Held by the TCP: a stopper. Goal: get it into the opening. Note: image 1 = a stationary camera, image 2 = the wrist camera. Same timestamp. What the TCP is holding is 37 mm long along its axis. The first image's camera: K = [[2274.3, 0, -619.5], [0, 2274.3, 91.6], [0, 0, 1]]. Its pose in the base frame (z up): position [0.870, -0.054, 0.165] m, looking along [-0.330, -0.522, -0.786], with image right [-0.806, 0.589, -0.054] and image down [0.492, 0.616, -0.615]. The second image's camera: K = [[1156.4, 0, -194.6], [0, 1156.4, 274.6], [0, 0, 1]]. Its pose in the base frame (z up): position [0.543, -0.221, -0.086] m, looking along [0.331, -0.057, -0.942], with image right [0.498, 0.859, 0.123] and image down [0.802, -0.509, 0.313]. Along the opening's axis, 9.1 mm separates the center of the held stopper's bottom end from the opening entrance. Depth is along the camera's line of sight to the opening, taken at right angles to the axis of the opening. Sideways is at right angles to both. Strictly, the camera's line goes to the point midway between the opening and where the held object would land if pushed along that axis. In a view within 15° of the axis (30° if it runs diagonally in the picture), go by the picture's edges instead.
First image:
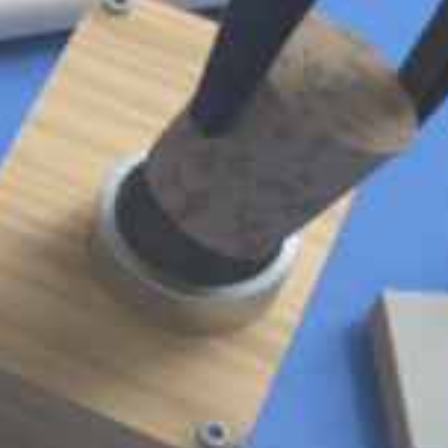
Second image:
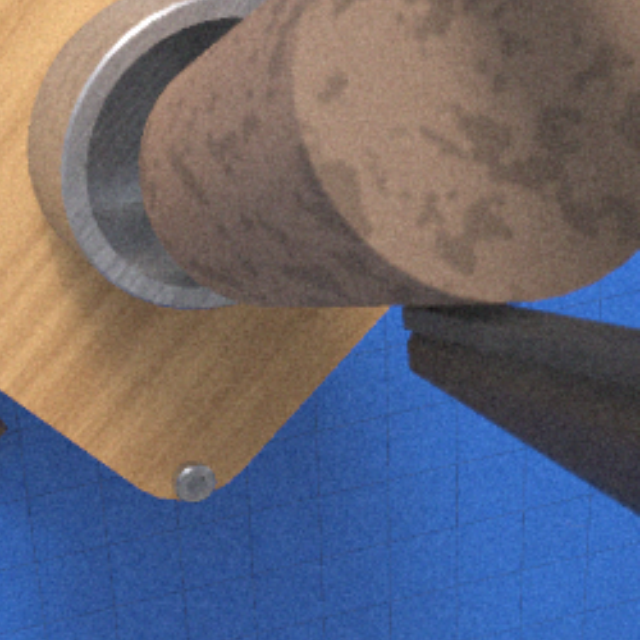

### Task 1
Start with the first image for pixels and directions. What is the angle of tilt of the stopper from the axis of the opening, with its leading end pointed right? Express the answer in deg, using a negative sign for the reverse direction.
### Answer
-19

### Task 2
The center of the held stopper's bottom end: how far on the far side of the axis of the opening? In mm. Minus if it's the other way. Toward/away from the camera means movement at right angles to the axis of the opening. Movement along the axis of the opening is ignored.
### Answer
-1.0

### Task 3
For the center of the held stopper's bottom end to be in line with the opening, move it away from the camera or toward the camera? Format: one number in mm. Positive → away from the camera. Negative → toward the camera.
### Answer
+1.0

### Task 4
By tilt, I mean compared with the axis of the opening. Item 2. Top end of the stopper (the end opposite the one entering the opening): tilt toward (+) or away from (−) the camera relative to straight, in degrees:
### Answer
-15°

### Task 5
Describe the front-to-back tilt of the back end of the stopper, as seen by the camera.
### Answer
Leaning away from the camera
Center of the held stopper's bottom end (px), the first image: (213, 196)
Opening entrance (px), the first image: (199, 217)
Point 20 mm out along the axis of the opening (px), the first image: (223, 157)
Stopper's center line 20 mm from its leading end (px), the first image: (277, 134)
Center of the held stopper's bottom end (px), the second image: (268, 173)
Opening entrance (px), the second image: (219, 157)
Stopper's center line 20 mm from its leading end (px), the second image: (373, 135)
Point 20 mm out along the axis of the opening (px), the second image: (308, 200)
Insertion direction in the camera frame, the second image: [-0.12, -0.31, 0.94]
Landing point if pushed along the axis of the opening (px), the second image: (230, 156)
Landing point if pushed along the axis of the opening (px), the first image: (202, 222)

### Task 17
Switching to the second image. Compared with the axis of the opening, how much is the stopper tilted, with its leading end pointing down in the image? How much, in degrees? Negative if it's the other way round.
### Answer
+21

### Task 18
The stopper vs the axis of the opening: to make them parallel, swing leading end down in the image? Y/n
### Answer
No
